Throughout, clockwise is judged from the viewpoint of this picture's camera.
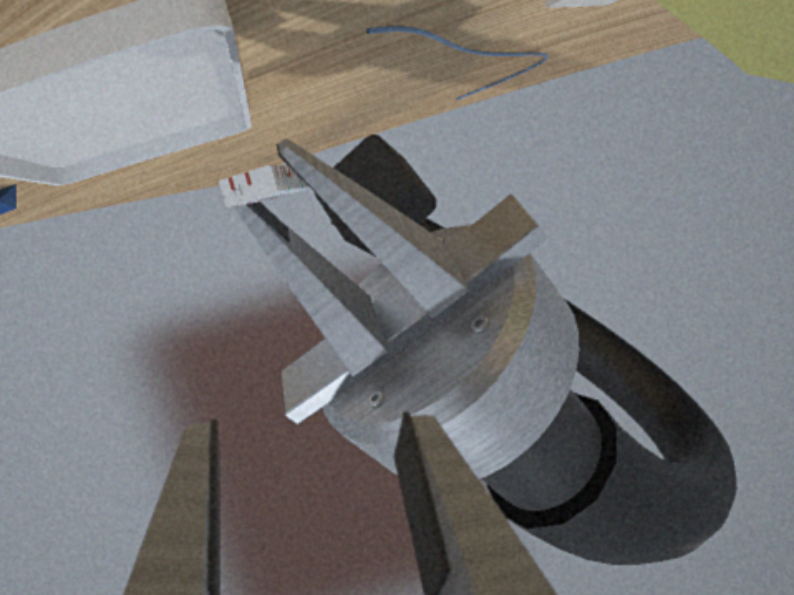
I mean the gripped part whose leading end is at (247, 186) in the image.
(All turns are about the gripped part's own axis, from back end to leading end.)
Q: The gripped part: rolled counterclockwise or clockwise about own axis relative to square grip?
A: Clockwise
